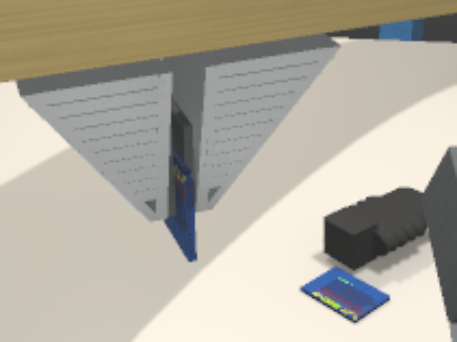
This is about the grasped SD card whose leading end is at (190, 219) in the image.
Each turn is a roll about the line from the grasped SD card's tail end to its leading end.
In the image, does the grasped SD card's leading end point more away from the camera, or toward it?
toward
